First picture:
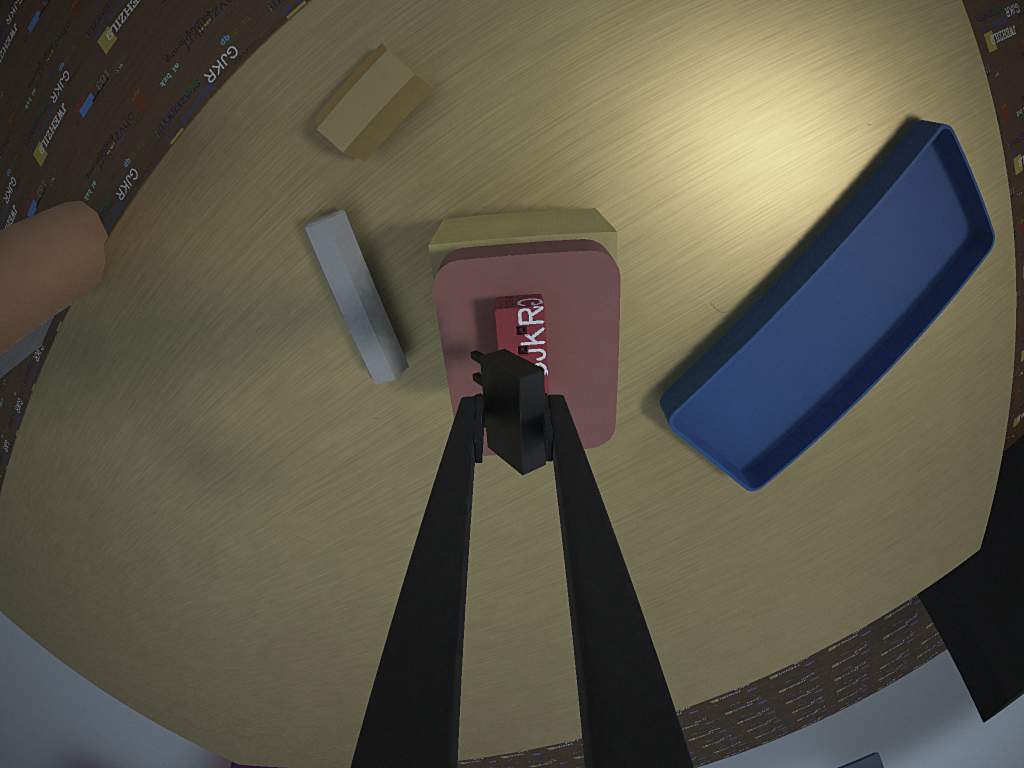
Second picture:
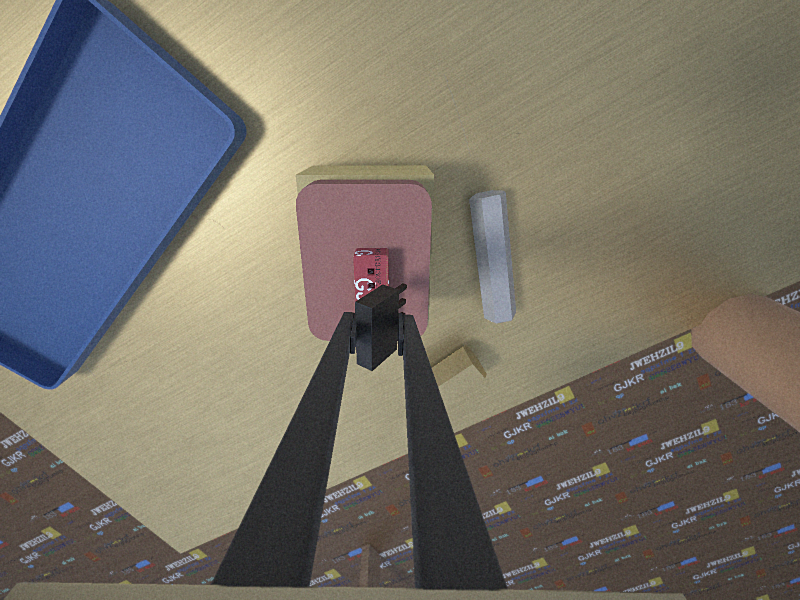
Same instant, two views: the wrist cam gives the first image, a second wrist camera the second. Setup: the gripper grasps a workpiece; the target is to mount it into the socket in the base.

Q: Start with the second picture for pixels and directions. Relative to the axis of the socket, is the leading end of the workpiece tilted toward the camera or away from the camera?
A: toward

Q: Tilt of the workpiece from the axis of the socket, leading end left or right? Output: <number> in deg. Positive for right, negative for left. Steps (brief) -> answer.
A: Leading end at (403, 307)
30 mm back along its center line: (366, 335)
If it were straight, that would be at (405, 338)
The difference has a component of 39.1 px left
At about 2.32 px/mm, that's 39.1 / 2.32 = 16.9 mm
Its back end leans asin(16.9 / 30) = 34° that way, so its leading end points right
=> 34

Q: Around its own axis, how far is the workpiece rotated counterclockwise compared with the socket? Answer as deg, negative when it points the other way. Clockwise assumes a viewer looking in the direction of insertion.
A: -3

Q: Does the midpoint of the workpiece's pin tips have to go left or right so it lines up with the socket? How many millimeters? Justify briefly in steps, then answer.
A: Leading end at (403, 307), socket at (371, 293)
Gap along the axis ≈ 17.3 mm
Pushed straight in, it lands at (402, 293)
Its miss has a component of 30.8 px right
Scale that way ≈ 1.87 px/mm
Offset = 30.8 / 1.87 = 16.5 mm
=> 16.5 mm left
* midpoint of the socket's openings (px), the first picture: (523, 360)
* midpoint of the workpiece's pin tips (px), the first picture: (476, 386)
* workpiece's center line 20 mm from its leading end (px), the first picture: (509, 409)
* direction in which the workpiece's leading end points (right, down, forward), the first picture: [-0.57, -0.34, 0.75]
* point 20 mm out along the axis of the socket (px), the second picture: (370, 309)
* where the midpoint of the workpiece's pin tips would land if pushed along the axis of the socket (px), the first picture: (479, 362)

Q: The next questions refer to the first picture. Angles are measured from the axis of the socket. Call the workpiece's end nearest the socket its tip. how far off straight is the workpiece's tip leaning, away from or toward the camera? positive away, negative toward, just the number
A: +8°

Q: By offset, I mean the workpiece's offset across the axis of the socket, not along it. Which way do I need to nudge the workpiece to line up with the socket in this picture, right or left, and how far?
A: Right, 16.4 mm

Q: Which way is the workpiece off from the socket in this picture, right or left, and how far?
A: Left, 16.4 mm
